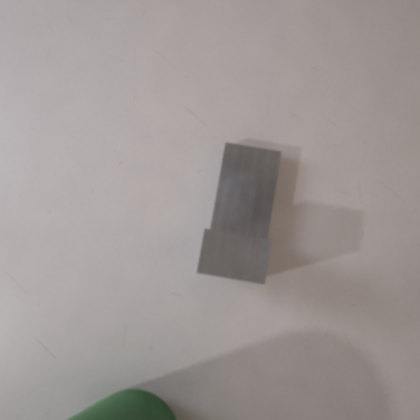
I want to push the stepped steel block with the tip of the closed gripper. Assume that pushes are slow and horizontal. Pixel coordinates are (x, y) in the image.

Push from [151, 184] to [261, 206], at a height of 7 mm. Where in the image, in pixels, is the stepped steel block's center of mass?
[239, 230]

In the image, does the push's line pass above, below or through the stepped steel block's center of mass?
Above it

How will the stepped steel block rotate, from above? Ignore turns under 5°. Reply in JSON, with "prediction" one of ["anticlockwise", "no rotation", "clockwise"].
{"prediction": "clockwise"}
